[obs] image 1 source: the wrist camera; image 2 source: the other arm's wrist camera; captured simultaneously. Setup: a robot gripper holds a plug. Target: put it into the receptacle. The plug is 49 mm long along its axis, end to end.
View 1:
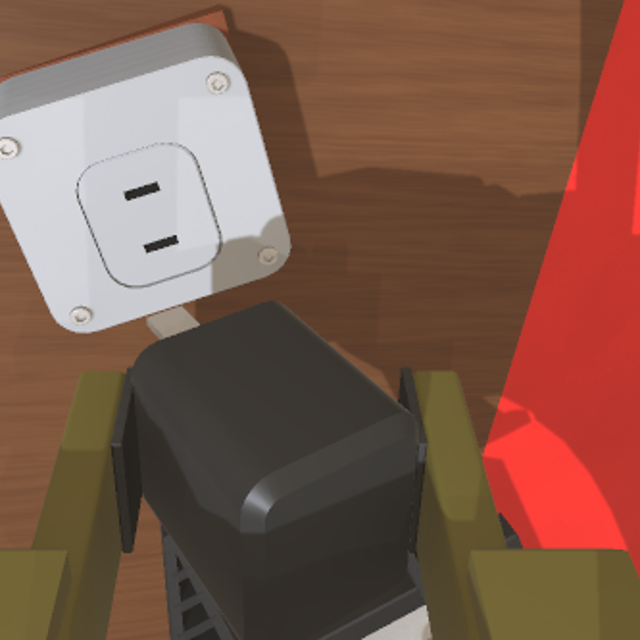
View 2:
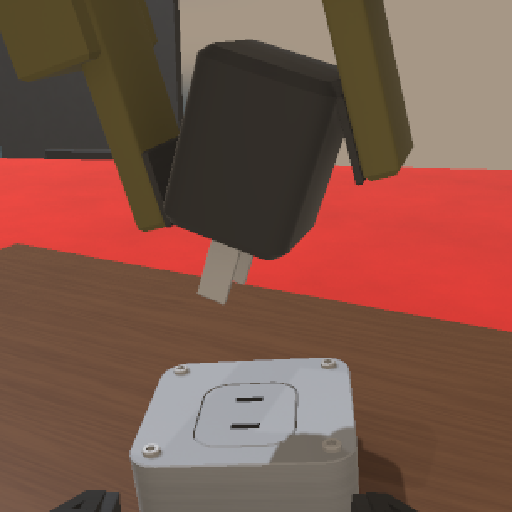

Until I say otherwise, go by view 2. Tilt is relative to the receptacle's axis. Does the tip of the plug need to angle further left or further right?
Further right
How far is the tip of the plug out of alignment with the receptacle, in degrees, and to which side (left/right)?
20 degrees, left
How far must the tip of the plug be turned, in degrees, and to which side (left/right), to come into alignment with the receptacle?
20 degrees, right
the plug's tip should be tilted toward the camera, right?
yes
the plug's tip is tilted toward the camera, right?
no
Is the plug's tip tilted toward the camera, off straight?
No.
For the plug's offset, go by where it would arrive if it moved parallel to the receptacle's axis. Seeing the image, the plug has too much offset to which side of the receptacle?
The left
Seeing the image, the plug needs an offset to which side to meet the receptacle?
The right
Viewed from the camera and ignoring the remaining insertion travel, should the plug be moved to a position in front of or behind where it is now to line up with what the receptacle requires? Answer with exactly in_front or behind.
behind
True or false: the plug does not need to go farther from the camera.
False
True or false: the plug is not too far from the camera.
True
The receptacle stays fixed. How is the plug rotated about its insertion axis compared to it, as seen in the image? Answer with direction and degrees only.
clockwise 14 degrees
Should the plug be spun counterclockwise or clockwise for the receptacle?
Counterclockwise
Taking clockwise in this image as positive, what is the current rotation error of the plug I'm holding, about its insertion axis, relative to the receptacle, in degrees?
+14°
